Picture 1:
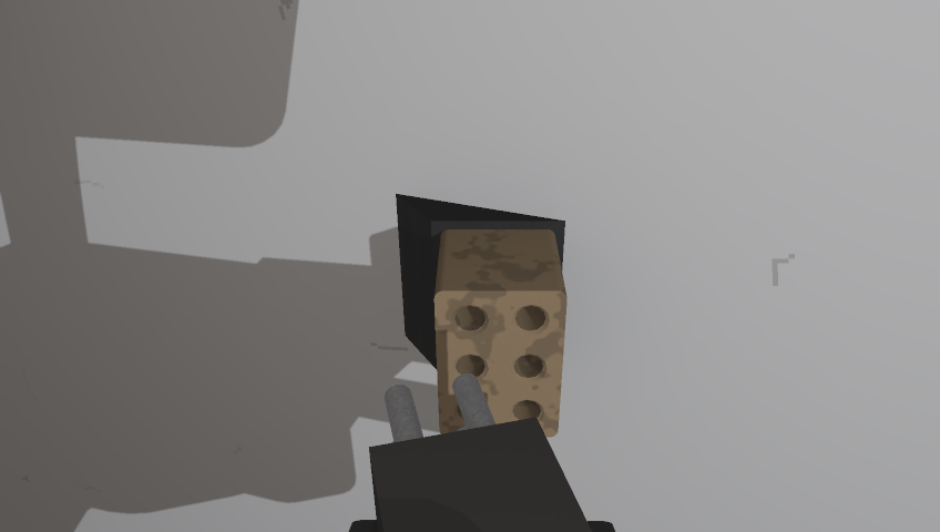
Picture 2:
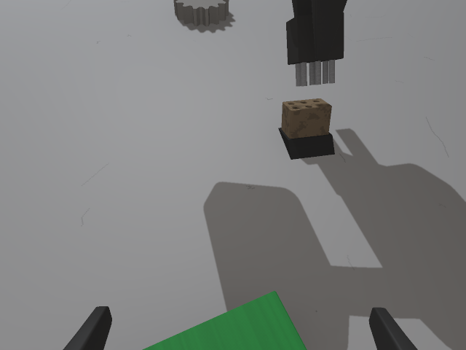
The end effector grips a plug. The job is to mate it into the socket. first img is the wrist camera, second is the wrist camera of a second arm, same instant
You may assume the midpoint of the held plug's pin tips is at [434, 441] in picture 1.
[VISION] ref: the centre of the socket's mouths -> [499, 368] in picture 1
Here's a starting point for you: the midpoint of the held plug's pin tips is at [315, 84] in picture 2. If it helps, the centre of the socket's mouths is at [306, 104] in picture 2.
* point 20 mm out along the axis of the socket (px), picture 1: [503, 479]
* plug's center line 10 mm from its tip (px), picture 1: [452, 503]
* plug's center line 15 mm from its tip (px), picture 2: [314, 55]
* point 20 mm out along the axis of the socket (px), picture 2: [309, 69]
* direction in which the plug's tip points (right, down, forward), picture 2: [0.09, 0.95, 0.30]
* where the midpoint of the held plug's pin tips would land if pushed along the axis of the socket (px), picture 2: [313, 108]
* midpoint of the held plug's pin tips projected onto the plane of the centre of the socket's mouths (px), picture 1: [439, 372]

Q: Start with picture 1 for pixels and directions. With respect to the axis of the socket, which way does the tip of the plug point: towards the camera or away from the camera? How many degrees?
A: away, 1°

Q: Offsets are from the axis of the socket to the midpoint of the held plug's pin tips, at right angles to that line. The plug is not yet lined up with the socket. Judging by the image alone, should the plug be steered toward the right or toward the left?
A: Toward the right

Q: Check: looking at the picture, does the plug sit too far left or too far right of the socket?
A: Too far left

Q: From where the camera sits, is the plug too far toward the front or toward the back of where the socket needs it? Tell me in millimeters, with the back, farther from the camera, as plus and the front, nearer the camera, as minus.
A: +0.9 mm

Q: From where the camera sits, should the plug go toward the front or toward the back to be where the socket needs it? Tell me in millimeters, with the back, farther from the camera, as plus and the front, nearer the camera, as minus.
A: -0.9 mm

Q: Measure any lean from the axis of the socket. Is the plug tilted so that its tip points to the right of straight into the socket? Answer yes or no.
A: no

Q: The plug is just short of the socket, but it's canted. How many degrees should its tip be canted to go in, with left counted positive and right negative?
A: -15°

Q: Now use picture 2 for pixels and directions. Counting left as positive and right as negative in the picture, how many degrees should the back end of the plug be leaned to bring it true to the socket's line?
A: -6°

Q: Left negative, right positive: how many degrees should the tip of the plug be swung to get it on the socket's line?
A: -6°

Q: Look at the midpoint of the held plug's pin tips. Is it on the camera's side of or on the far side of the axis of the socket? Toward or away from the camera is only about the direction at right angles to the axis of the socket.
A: camera's side
